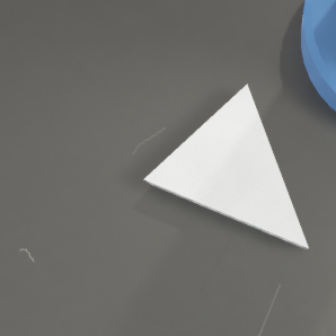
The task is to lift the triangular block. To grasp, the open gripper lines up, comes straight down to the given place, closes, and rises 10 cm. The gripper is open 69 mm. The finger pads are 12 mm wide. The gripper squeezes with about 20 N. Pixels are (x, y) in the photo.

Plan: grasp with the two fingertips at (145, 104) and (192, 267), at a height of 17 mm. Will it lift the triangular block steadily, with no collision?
No
